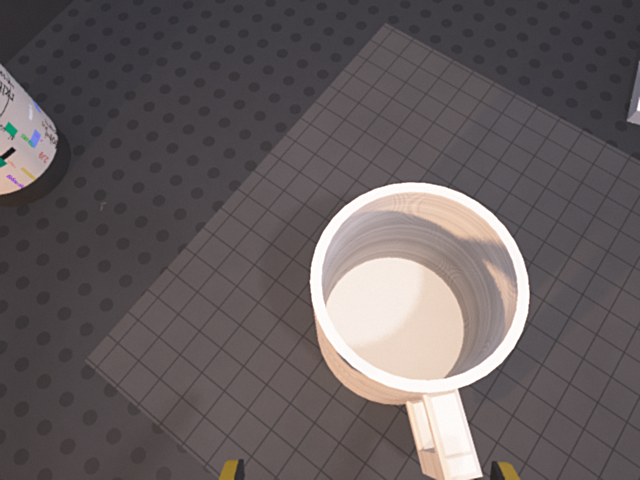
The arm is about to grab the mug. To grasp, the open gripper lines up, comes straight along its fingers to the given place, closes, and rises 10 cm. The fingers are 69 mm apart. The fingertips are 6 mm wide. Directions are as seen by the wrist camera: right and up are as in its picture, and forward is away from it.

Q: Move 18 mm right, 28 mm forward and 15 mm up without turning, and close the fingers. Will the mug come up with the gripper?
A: No
